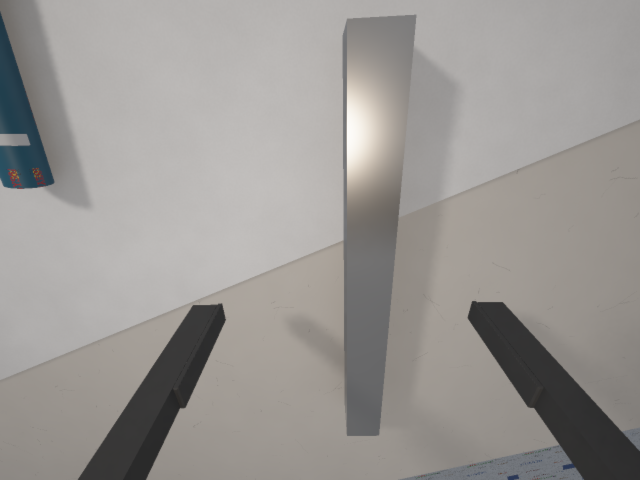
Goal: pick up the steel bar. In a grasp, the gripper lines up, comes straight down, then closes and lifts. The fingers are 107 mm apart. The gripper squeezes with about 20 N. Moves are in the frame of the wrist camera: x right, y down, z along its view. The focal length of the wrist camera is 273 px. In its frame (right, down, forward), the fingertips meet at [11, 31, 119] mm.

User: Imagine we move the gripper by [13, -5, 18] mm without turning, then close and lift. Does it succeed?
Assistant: Yes
